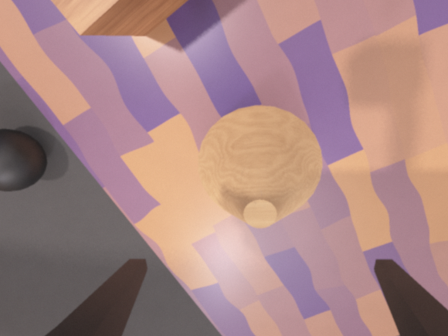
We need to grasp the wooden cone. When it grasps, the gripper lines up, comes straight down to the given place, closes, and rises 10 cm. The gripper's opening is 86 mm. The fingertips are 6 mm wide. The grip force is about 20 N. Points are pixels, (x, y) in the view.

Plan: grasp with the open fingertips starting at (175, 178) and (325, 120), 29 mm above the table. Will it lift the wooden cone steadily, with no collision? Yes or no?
No
